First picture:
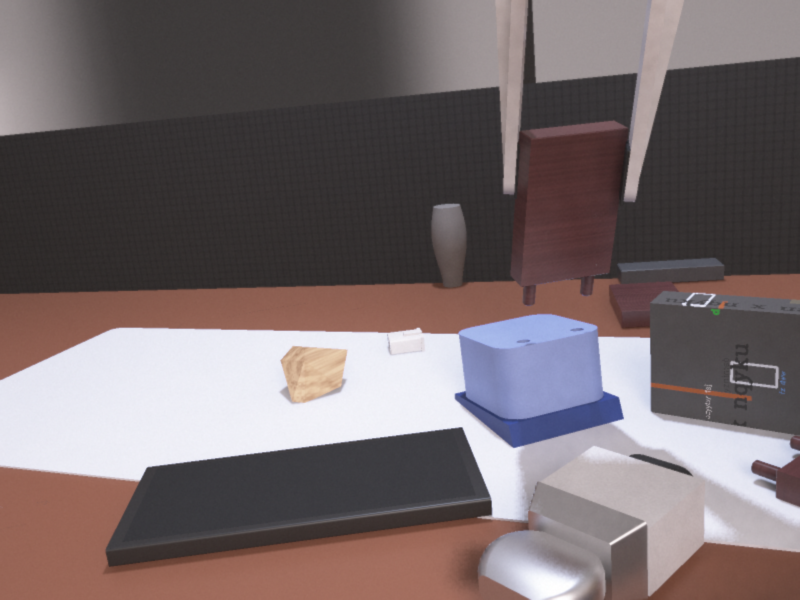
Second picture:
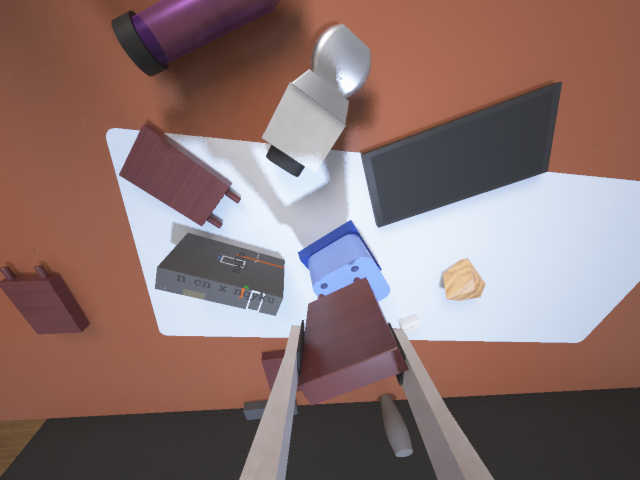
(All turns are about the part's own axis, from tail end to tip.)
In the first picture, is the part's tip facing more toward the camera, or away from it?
Away
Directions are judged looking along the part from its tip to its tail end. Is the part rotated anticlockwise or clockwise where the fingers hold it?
Clockwise
